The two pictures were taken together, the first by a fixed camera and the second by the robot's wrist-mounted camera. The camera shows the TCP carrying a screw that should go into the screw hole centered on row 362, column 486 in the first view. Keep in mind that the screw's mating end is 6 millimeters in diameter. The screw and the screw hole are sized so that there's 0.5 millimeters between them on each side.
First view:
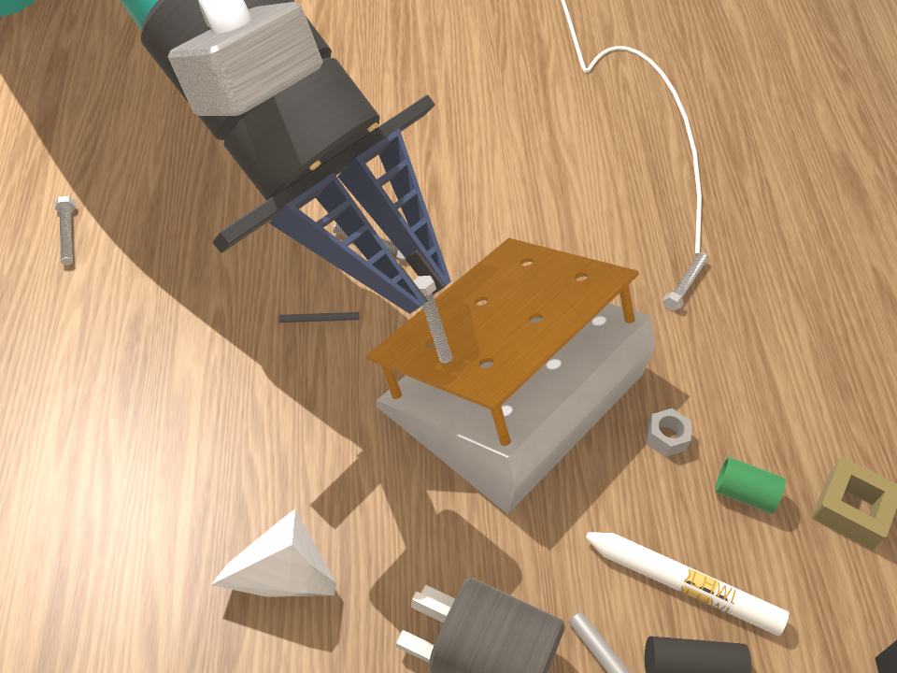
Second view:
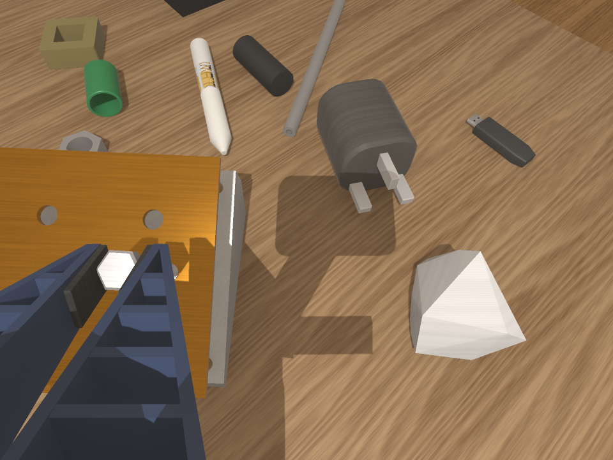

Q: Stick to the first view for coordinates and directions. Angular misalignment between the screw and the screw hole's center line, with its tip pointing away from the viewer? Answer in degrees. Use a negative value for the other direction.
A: 0

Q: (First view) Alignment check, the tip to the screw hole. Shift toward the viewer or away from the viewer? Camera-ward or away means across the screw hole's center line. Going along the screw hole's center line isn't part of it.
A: Toward

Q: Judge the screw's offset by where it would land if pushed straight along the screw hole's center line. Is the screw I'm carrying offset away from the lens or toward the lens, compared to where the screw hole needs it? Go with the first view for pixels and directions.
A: It's offset away from the lens.

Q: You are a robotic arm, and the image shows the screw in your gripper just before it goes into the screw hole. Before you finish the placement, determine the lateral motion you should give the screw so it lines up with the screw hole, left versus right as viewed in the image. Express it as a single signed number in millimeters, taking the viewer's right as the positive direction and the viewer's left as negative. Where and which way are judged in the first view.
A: +16 mm

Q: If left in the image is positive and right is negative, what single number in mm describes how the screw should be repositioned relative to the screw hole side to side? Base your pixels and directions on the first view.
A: -16 mm
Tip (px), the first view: (446, 359)
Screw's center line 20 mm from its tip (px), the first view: (435, 324)
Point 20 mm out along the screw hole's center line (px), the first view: (475, 326)
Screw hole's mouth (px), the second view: (152, 219)
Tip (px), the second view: (169, 272)
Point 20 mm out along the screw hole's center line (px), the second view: (130, 210)
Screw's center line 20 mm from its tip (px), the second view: (149, 271)
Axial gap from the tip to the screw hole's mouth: 1 mm
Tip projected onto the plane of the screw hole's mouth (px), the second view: (170, 272)
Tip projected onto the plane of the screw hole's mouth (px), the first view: (447, 361)
